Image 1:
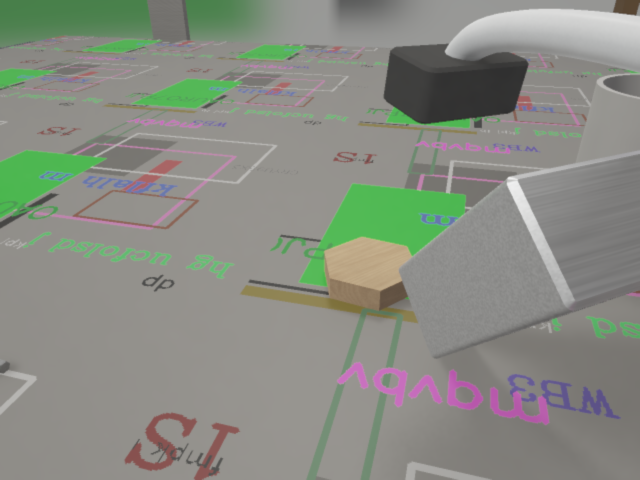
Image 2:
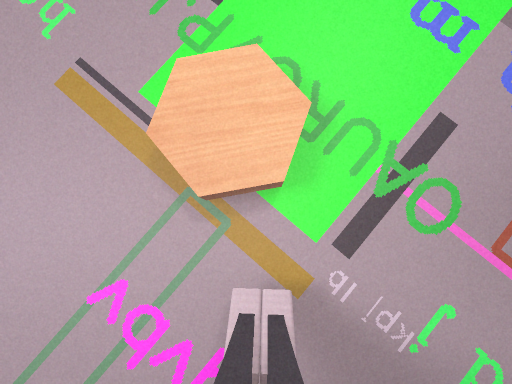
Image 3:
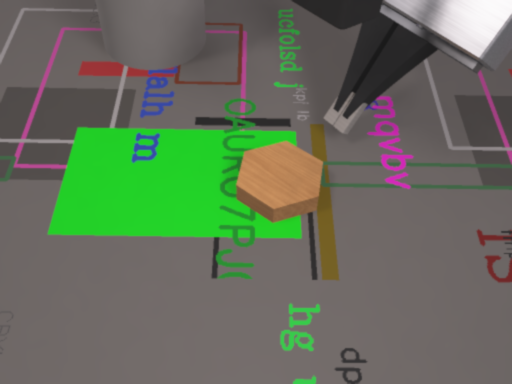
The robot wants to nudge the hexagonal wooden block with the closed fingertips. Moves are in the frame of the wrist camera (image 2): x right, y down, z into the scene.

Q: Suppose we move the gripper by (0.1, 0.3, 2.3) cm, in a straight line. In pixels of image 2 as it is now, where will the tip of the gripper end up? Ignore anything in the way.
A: (262, 282)

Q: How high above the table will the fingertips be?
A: -1.4 cm

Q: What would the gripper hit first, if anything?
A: The table

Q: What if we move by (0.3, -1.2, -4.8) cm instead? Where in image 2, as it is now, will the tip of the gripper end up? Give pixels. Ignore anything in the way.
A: (284, 321)

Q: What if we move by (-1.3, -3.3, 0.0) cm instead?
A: (224, 199)

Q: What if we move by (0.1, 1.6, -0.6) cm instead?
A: (264, 351)
